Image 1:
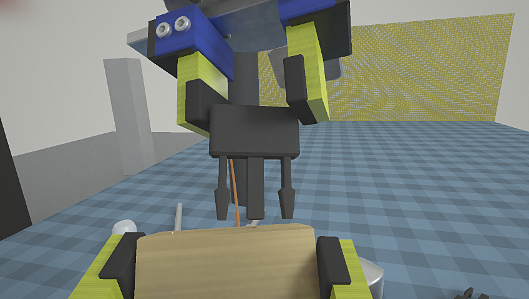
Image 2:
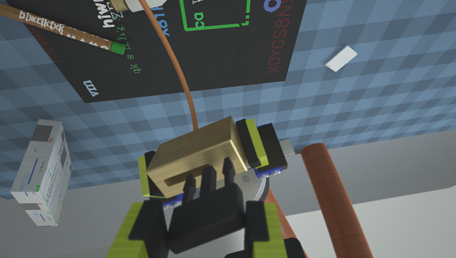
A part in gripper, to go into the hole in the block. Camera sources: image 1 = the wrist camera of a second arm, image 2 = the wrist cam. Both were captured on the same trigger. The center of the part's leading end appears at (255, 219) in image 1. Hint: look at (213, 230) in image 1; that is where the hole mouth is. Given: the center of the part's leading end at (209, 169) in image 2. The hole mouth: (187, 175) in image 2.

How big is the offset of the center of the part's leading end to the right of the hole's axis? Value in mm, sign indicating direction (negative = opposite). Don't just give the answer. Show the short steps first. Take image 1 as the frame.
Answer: Leading end at (255, 219), hole at (213, 230)
Gap along the axis ≈ 2.4 mm
Pushed straight in, it lands at (255, 227)
Its miss has a component of 42.5 px to the right
Scale that way ≈ 3.14 px/mm
Offset = 42.5 / 3.14 = 13.5 mm
Final answer: 13.5
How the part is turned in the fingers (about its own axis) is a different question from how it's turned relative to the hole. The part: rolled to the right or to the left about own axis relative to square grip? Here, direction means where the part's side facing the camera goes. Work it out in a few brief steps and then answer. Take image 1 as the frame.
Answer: Across its leading end, its midline runs from (217, 220) to (291, 218)
Square in the fingers, that would run from (222, 219) to (291, 219)
So it's rolled about 28° to the right
Final answer: right
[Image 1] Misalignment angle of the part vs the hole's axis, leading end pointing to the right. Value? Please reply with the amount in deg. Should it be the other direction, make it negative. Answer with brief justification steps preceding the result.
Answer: Leading end at (255, 219)
30 mm back along its center line: (254, 131)
If it were straight, that would be at (251, 131)
The difference has a component of 3.6 px to the right
At about 2.84 px/mm, that's 3.6 / 2.84 = 1.3 mm
Its back end leans asin(1.3 / 30) = 2° that way, so its leading end points to the left
Final answer: -2
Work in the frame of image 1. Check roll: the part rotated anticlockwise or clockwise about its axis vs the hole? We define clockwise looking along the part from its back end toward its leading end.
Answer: anticlockwise
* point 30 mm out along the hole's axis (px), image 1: (211, 139)
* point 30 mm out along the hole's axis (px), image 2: (175, 223)
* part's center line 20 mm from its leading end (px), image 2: (207, 198)
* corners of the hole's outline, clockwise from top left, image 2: (162, 180), (208, 163), (213, 170), (168, 187)
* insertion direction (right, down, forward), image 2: [0.01, -0.48, 0.88]
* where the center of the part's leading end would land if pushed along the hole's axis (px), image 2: (210, 166)
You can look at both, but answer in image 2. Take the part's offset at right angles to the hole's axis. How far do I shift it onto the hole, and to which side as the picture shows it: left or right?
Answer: 10.6 mm to the left
